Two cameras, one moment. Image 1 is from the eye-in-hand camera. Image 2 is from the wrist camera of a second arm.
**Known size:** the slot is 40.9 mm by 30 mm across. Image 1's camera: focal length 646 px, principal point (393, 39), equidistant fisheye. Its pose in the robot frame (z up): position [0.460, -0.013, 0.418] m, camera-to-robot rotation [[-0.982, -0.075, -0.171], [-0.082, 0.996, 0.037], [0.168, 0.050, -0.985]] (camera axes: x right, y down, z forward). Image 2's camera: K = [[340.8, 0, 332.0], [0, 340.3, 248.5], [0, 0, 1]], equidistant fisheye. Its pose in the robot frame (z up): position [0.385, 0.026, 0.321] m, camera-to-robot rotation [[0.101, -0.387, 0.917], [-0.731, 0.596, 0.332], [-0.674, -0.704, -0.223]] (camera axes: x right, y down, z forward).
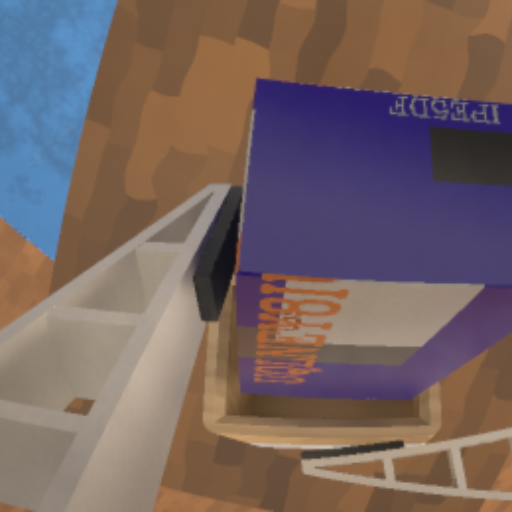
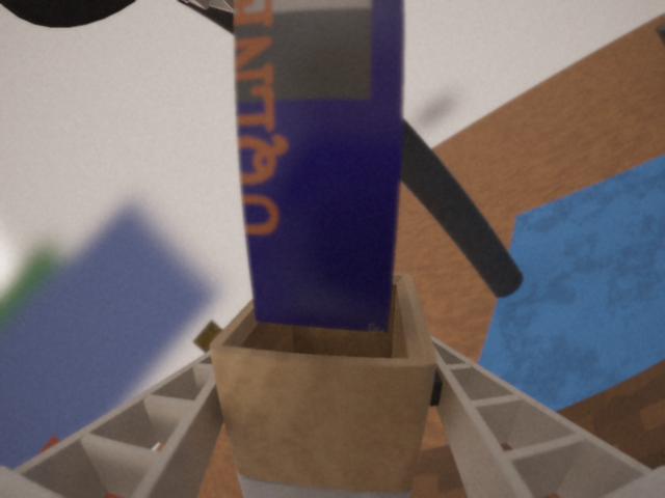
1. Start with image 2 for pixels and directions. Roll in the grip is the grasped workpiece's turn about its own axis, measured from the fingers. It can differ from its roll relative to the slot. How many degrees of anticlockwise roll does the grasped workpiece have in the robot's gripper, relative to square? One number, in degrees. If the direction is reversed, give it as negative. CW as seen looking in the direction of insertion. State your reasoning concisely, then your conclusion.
Across its tip, its midline runs from (280, 276) to (386, 283)
Square in the fingers, that would run from (280, 276) to (386, 283)
So it's rolled about 0°
=> 0
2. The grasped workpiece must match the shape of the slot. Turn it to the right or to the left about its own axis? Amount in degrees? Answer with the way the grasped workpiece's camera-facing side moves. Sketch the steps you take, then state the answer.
Across its tip, its midline runs from (280, 276) to (386, 283)
Matched to the slot, that would run from (280, 276) to (386, 283)
So it's rolled about 0°
=> 0°
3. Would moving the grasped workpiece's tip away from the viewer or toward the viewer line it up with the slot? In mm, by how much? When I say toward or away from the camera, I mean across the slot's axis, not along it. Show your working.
Image 2: tip at (332, 280), slot at (334, 303)
Image 1: tip at (326, 345), slot at (320, 350)
Let g be the gap along the axis, d the offset away from image 2's camera, and s the offset to the right in image 2
s ≈ -0.3 mm
In image 2 it looks 4.9 mm out along the axis: 0.93 g + 0.38 d = 4.9
In image 1 it looks 1.5 mm across the axis (right is positive): -0.95 d + 0.32 s = 1.5
Solving: g = 6.0 mm, d = -1.7 mm
=> away, 1.7 mm
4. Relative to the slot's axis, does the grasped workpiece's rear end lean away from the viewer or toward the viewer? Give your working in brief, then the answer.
Tip at (332, 280)
50 mm back along its center line: (332, 27)
If it were straight, that would be at (332, 41)
The difference has a component of 19.4 px toward the viewer
At about 1.94 px/mm, that's 19.4 / 1.94 = 10.0 mm
Its rear end leans asin(10.0 / 50) = 12° that way, so its tip points away from the viewer
=> toward
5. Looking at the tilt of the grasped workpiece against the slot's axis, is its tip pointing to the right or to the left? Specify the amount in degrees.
0°
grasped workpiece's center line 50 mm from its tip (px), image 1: (369, 262)
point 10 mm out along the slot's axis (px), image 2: (334, 259)
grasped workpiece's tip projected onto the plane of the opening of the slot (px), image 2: (332, 306)
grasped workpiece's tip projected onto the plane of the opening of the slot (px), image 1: (328, 350)
